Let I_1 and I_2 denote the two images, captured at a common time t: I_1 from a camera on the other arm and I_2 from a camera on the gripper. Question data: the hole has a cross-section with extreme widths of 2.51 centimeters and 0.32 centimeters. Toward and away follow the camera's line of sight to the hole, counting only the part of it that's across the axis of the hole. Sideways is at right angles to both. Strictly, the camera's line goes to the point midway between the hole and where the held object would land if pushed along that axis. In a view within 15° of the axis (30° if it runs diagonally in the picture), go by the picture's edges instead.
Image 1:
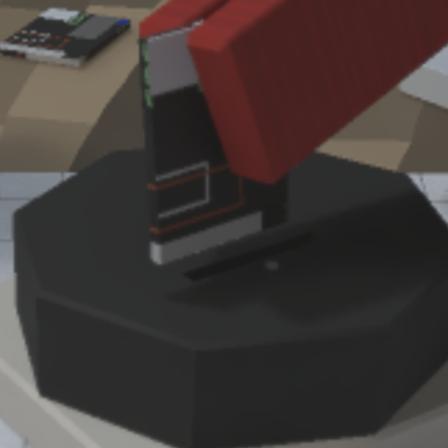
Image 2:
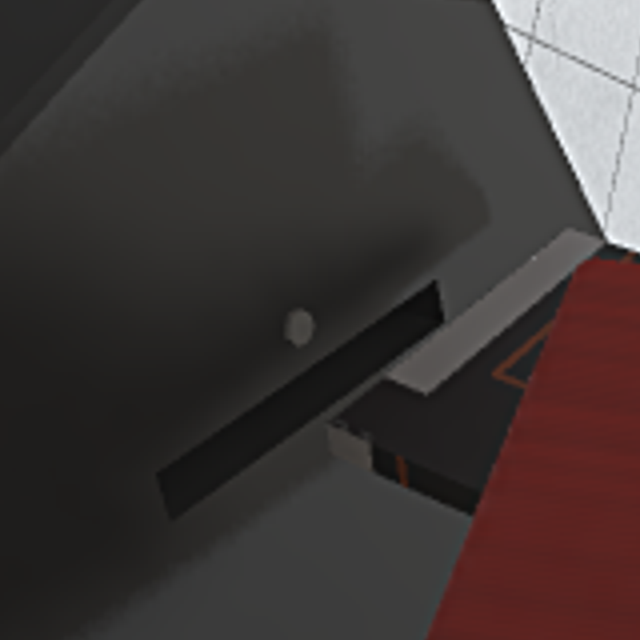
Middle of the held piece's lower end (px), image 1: [221, 241]
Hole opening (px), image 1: [254, 256]
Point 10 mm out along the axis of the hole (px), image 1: [258, 195]
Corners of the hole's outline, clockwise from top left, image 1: [181, 273], [311, 231], [324, 239], [193, 281]
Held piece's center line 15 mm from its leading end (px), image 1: [217, 142]
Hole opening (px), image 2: [312, 393]
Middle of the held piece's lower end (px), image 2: [454, 332]
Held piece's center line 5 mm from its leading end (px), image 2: [525, 360]
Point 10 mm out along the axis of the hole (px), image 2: [448, 434]
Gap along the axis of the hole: 5 mm
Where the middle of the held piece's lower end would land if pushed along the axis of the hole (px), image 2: [388, 315]
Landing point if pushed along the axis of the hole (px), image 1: [219, 272]
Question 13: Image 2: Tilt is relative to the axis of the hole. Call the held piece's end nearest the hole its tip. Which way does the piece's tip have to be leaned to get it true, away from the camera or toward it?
Away
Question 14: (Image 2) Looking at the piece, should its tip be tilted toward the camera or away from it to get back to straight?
away
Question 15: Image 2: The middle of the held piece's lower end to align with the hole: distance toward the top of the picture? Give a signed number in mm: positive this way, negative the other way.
-6
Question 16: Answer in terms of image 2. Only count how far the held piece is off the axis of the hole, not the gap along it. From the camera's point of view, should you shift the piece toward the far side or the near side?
The near side
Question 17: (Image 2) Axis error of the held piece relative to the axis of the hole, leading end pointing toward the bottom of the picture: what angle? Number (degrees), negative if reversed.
-7
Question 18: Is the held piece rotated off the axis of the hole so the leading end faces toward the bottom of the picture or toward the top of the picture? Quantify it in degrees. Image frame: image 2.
Up, 7°
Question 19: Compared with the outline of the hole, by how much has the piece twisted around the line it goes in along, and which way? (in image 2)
Anticlockwise, 2°.
